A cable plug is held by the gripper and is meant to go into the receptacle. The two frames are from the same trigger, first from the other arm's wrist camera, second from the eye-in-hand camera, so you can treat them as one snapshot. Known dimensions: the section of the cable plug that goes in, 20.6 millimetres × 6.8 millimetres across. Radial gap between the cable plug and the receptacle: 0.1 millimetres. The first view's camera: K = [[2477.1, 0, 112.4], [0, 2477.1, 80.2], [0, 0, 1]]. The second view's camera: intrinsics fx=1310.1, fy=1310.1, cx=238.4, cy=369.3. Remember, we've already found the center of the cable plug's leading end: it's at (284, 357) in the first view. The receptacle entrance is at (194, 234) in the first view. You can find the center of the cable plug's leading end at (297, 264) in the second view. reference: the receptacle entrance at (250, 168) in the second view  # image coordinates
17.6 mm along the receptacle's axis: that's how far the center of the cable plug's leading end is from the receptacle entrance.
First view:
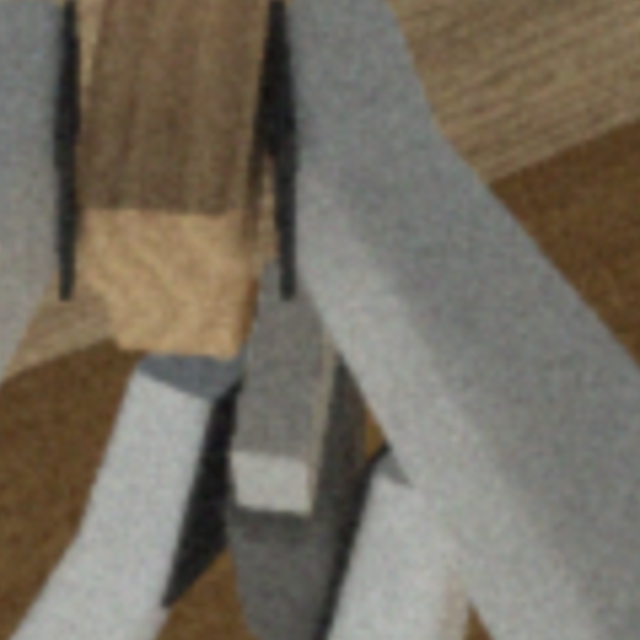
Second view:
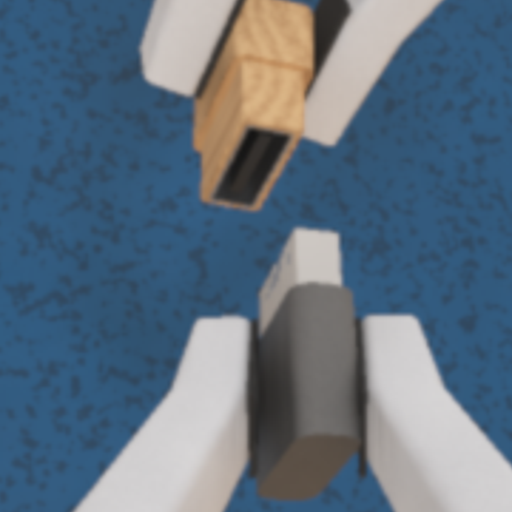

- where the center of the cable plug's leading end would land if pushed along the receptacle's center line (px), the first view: (277, 254)
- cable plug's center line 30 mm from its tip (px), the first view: (304, 508)
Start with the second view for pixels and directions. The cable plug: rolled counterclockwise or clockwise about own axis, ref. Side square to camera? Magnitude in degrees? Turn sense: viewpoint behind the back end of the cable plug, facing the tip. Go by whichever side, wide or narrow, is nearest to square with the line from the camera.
clockwise, 18.0 degrees
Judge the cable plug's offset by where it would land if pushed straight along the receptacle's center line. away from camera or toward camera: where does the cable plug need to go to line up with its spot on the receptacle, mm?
toward camera, 1.0 mm
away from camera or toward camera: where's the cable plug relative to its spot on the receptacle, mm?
away from camera, 1.0 mm
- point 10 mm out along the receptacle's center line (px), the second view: (250, 220)
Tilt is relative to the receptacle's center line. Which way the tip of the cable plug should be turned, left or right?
It should be turned to the right.
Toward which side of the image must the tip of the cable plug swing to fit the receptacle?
Right
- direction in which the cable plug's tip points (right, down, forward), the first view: [-0.12, -0.60, -0.79]
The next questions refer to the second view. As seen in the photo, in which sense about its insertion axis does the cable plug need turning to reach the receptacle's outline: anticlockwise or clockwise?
clockwise
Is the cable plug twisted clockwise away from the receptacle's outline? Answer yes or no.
No
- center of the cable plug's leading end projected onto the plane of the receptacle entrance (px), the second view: (296, 171)
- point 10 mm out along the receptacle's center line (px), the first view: (200, 295)
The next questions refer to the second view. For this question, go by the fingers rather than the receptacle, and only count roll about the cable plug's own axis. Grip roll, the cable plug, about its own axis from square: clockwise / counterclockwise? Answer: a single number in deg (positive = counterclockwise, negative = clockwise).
-17.3
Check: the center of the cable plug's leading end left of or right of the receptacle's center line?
right
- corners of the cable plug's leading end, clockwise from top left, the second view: (294, 227), (338, 232), (299, 297), (259, 293)
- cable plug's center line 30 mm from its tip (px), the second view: (305, 440)
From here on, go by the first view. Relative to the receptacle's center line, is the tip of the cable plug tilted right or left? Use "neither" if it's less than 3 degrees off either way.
neither
